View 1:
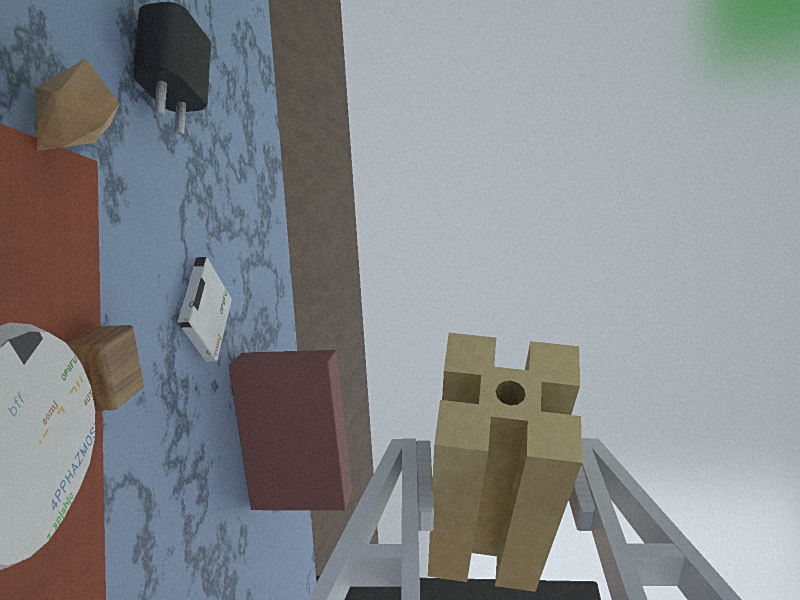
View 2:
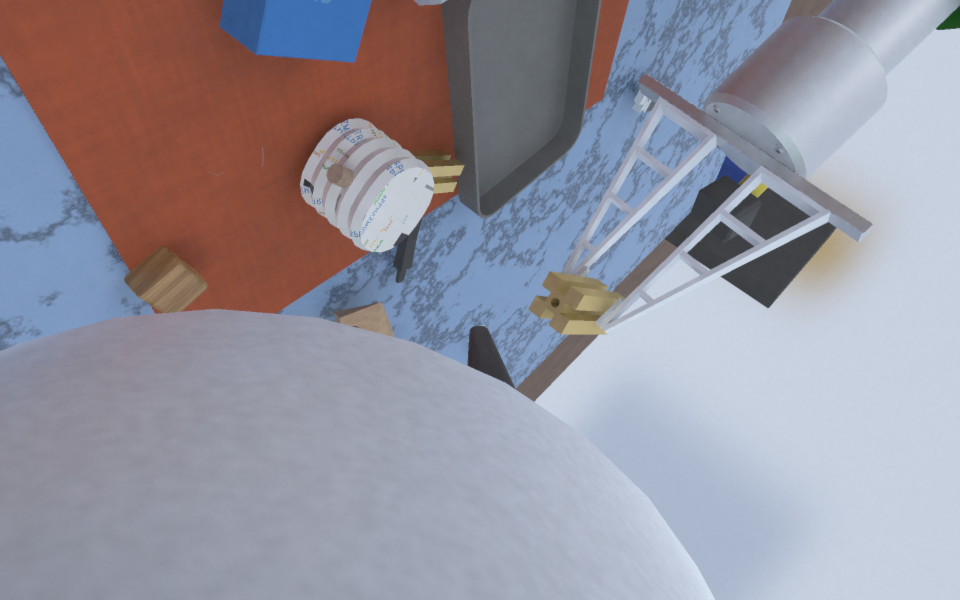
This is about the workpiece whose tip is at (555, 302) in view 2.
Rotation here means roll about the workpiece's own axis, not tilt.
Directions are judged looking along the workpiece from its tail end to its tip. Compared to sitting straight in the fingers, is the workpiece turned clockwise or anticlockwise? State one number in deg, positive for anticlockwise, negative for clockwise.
-8
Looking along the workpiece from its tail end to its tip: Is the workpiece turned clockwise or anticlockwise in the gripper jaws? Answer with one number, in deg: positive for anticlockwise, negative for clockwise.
-8
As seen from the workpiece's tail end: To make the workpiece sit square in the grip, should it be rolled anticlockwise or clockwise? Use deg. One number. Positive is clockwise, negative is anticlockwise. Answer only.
-8
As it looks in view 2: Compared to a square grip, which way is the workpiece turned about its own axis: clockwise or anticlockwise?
anticlockwise
